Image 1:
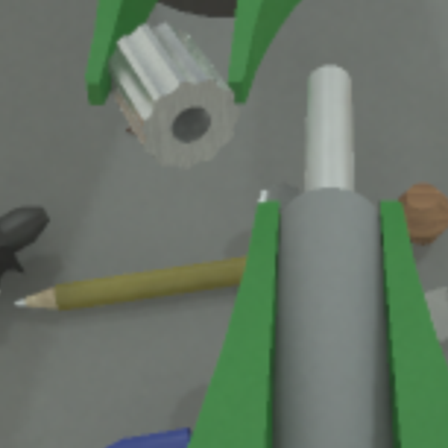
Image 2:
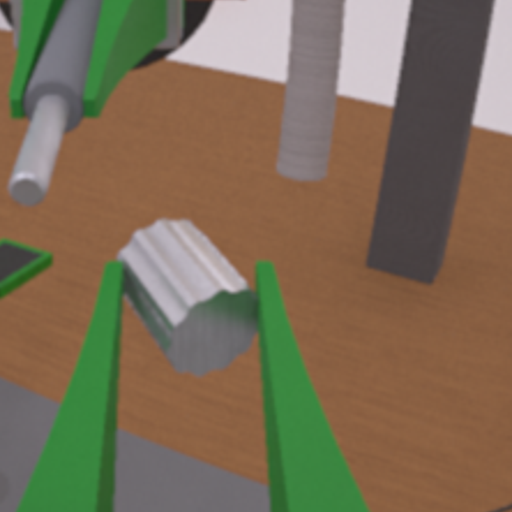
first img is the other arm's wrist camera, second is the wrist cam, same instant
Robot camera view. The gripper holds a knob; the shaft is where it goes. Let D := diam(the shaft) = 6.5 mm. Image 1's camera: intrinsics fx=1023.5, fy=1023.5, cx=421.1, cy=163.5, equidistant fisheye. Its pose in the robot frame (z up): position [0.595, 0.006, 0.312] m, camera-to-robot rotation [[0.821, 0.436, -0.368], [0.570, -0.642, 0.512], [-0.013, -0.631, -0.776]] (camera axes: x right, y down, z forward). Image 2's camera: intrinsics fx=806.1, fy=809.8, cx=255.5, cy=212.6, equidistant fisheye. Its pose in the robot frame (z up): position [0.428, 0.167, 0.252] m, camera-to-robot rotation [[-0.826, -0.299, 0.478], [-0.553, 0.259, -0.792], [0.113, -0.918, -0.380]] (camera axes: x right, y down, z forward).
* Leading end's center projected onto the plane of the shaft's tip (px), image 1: (188, 140)
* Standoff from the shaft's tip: 4 mm
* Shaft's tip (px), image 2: (26, 191)
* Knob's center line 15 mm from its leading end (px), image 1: (160, 78)

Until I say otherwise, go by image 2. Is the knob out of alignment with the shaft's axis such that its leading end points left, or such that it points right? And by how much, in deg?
Left, 27°

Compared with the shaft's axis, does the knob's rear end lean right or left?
Right

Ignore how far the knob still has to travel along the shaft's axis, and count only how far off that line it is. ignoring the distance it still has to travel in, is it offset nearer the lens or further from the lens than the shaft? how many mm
further from the lens, 6 mm
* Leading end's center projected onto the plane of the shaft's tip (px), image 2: (160, 247)
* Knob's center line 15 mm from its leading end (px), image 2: (202, 314)
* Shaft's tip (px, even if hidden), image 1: (329, 81)
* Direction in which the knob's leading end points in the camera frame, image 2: [-0.52, -0.51, 0.69]
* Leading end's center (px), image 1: (191, 125)
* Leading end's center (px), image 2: (160, 261)
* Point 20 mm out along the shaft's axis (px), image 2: (4, 265)

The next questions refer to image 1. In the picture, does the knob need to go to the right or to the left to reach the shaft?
It needs to go to the right.

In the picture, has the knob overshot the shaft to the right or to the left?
It has overshot to the left.
